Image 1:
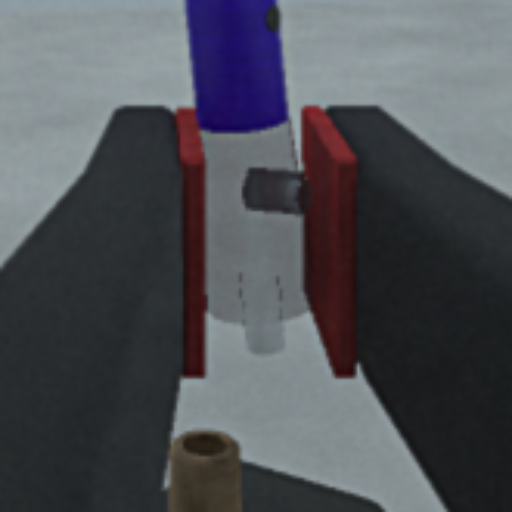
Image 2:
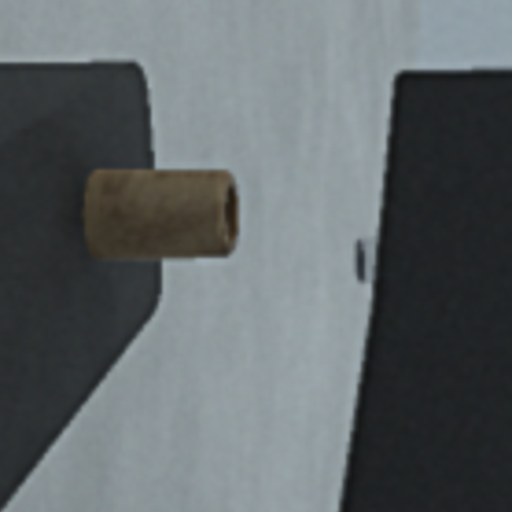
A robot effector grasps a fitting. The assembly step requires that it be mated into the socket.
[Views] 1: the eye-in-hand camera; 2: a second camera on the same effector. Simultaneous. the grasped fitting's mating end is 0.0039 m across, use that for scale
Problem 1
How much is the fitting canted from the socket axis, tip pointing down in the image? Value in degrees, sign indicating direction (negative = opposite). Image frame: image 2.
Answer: 2
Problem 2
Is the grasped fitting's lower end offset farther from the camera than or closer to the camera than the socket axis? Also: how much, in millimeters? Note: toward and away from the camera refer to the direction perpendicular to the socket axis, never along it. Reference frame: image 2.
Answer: farther, 4.7 mm
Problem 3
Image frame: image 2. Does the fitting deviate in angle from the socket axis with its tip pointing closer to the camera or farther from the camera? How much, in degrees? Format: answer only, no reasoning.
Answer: farther, 6°
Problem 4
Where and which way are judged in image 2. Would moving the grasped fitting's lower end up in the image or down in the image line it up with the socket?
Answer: up
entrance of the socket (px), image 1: (205, 444)
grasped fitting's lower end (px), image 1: (266, 347)
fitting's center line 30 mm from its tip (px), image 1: (235, 50)
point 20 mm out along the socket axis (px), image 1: (204, 244)
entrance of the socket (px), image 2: (231, 213)
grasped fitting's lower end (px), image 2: (359, 260)
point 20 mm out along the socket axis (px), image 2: (482, 210)
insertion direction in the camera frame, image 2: [-1.00, 0.01, 0.01]
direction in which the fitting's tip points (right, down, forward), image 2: [-0.99, 0.05, 0.11]
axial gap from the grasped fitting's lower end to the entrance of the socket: 9.6 mm
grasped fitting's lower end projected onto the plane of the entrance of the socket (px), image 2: (243, 262)
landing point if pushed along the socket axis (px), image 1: (266, 443)
